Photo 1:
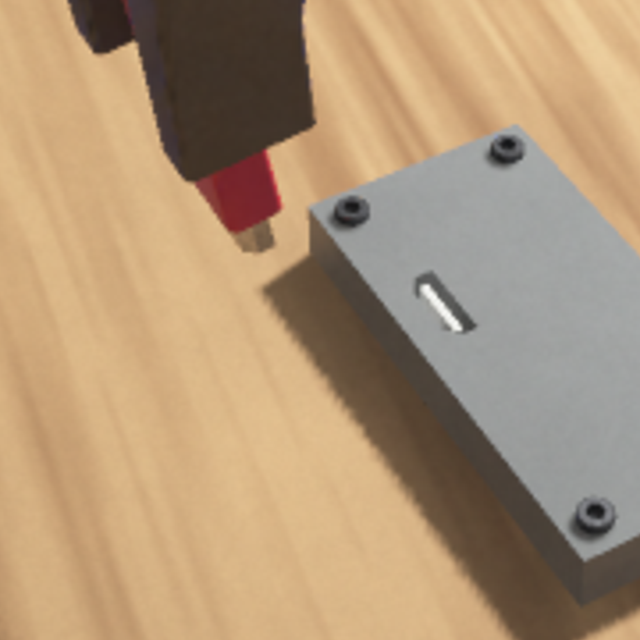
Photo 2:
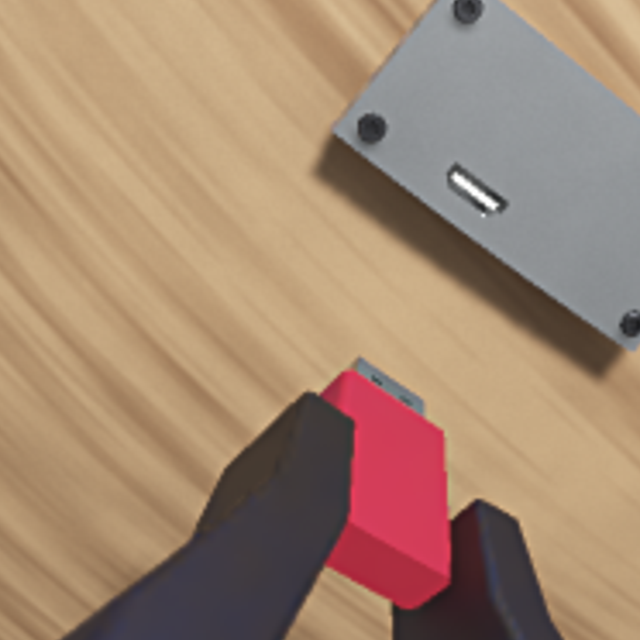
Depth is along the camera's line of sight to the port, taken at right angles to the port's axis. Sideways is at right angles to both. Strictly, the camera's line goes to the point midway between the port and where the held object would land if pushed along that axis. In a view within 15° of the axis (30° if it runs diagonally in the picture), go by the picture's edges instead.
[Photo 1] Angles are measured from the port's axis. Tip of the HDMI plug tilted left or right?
Right
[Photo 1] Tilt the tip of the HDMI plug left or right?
Left
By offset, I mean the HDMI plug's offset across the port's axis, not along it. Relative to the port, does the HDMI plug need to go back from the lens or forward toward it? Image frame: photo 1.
Back from the lens, 15 mm.
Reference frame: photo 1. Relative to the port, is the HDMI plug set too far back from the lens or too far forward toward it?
Too far forward toward the lens, 15 mm.
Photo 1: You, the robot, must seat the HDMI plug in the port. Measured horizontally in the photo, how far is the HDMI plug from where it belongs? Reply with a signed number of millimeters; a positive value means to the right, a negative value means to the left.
-30 mm
